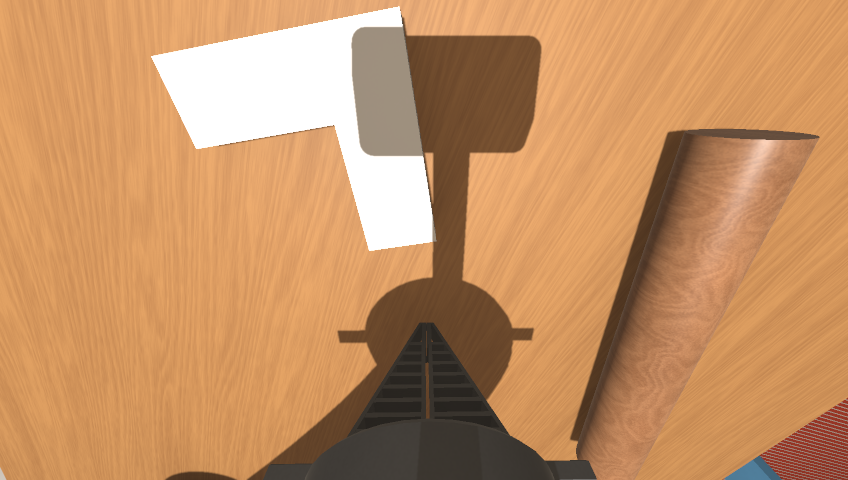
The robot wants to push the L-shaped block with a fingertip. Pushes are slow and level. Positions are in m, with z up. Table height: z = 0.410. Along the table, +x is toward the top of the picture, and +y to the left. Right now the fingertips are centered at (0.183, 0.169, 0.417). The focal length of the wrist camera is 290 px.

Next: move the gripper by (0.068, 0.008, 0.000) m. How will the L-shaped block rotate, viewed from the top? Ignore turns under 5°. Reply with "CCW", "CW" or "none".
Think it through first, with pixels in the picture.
The push goes from (426, 329) to (408, 210).
In the picture, it goes mostly up.
The center of mass is at (335, 126).
The push's line passes right of the center of mass.
Pushing up, right of the center of mass, turns it counterclockwise.
Answer: CCW
